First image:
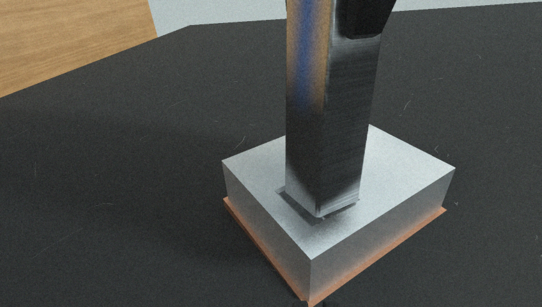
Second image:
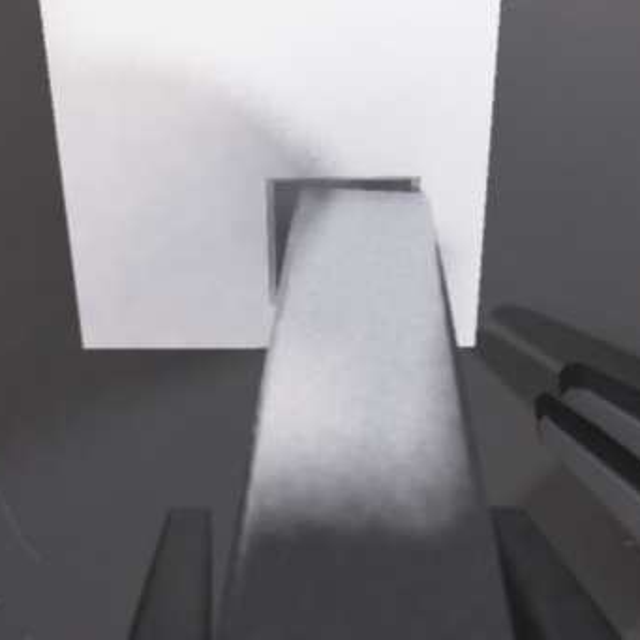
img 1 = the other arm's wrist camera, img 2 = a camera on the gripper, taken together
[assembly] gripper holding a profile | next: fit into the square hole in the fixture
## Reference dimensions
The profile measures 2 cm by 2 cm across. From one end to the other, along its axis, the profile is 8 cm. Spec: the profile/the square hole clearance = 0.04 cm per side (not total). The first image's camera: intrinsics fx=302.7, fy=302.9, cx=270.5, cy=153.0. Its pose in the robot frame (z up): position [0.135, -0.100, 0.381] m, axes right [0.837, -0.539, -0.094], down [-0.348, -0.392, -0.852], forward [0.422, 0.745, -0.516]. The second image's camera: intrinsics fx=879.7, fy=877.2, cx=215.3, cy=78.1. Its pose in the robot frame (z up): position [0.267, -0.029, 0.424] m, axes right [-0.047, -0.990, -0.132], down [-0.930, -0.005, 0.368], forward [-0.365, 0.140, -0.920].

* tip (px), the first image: (320, 194)
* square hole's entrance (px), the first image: (315, 195)
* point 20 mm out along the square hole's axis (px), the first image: (318, 152)
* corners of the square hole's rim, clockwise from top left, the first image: (278, 191), (319, 171), (355, 199), (312, 224)
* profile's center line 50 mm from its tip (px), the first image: (330, 54)
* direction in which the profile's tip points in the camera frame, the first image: [0.01, 0.89, 0.45]
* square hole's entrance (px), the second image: (342, 243)
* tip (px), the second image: (361, 251)
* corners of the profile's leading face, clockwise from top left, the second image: (296, 187), (432, 193), (425, 314), (295, 305)
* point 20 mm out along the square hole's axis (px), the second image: (354, 324)
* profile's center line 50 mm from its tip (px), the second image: (360, 480)
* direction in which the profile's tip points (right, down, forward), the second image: [0.16, -0.26, 0.95]
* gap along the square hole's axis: 2.2 mm
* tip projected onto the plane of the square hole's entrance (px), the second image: (360, 243)
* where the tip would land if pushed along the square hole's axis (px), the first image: (320, 199)
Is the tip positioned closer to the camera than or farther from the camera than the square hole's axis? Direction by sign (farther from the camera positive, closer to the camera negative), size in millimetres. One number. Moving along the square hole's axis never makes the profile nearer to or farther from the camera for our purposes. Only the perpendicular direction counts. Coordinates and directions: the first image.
-2.0
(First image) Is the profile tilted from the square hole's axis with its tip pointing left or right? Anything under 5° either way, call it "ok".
ok
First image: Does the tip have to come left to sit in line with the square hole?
yes
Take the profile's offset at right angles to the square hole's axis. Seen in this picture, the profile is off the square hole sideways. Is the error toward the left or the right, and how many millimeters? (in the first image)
Toward the right, 1.8 mm
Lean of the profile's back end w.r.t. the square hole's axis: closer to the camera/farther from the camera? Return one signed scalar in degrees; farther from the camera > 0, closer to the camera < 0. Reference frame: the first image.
9
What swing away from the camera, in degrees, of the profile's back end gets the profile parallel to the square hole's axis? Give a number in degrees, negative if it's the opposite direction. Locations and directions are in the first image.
-9
